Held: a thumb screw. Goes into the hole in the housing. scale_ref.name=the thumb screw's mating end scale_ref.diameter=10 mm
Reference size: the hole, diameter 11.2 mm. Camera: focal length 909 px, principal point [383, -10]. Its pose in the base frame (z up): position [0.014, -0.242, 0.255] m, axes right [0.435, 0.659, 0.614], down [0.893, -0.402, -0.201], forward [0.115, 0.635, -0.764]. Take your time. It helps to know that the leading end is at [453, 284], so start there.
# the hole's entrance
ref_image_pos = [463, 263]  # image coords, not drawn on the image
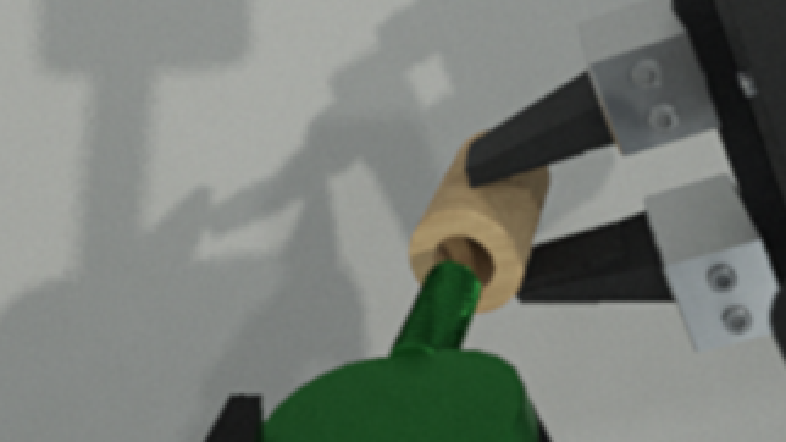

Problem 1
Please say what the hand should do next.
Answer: It's lined up and straight, so slide it straight in.

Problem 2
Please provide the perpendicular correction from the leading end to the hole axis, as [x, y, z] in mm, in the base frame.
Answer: [0.1, 0.0, 0.0]

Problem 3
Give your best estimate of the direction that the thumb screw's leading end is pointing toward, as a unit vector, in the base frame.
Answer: [0.00, 0.89, -0.45]

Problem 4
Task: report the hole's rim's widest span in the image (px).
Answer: 65 px

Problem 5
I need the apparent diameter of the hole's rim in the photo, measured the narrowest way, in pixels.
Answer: 53 px

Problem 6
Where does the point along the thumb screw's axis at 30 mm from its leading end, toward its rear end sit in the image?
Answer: [402, 407]

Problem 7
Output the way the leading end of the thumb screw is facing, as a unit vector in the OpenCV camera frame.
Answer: [0.31, -0.27, 0.91]

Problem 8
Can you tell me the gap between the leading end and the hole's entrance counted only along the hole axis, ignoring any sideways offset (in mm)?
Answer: 6.8 mm

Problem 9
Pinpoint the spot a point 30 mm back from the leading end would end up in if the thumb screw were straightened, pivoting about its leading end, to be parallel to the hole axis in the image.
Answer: [401, 407]

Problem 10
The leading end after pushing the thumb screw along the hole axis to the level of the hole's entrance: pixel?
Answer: [463, 262]
